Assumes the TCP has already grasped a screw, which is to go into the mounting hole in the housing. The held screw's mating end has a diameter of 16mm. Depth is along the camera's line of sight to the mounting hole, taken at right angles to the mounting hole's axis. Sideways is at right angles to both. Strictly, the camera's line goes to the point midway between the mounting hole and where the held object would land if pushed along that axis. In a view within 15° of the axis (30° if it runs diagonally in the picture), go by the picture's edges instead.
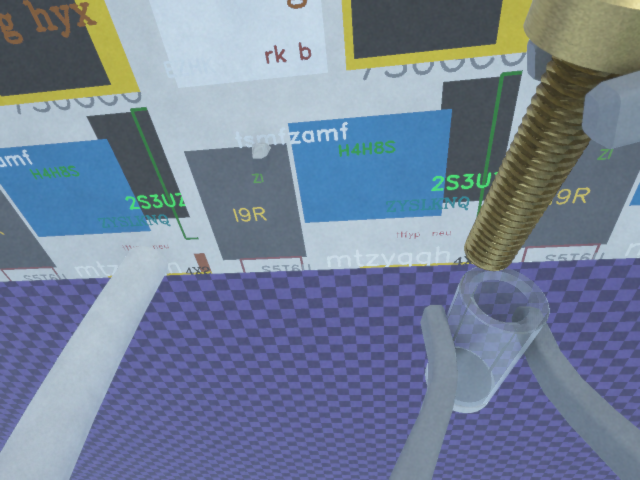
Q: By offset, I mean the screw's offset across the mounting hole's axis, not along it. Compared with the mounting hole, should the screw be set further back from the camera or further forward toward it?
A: Further forward
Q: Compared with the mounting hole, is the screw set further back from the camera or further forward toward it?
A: Further back
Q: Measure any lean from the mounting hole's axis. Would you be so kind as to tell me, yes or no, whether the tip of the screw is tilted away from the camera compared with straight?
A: Yes
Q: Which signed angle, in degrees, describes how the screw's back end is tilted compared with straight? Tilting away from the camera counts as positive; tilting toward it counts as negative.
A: -6°
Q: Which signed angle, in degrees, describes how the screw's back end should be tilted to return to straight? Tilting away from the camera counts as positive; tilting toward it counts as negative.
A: +6°
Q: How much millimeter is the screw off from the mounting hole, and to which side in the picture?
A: 9.7 mm to the left
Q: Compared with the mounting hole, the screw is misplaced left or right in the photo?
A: Left
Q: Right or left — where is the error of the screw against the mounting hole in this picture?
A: Left
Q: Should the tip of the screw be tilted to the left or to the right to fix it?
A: The tip should be tilted to the right.
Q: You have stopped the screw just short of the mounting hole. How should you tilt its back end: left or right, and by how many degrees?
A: Left, 4°
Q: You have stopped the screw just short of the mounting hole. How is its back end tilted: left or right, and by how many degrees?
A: Right, 4°
